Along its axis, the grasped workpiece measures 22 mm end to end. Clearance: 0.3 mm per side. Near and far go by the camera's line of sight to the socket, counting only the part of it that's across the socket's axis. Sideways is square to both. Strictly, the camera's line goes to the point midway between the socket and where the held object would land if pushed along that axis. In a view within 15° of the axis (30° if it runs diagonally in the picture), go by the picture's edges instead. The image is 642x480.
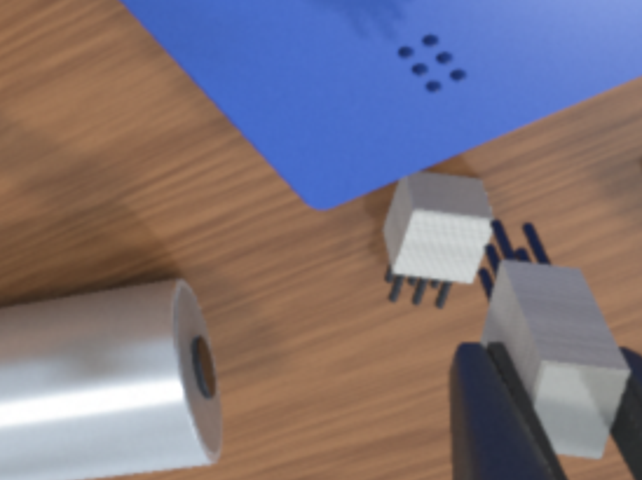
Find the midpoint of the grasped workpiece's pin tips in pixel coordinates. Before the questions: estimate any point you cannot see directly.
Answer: (505, 249)
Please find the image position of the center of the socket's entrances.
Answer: (431, 64)
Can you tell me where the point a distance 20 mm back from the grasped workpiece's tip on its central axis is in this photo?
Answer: (566, 397)
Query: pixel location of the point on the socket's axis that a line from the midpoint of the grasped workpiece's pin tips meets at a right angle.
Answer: (477, 209)
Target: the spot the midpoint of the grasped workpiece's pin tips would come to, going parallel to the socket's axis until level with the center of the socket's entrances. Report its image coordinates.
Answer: (456, 101)
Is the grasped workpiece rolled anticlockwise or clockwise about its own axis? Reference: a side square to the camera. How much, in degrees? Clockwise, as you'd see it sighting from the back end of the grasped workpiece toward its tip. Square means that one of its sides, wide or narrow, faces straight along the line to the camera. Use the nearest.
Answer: clockwise, 28.6 degrees
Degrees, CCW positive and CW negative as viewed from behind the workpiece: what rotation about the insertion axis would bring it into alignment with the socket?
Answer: 41.2°
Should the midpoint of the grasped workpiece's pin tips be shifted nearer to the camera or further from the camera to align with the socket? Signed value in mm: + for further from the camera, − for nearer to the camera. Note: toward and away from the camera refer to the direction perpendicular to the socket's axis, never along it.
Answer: -7.3
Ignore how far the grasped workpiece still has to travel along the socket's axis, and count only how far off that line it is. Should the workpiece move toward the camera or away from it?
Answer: toward
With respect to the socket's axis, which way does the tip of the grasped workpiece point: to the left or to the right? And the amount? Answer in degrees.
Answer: left, 3.2 degrees
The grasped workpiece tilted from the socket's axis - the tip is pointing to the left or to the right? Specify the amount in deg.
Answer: left, 3.2 degrees
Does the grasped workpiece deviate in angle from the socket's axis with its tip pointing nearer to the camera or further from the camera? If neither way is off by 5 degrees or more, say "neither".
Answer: further
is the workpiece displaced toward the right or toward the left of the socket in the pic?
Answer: toward the right
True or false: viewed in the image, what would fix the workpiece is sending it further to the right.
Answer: False
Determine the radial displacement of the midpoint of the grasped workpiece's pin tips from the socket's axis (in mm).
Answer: 7.4 mm
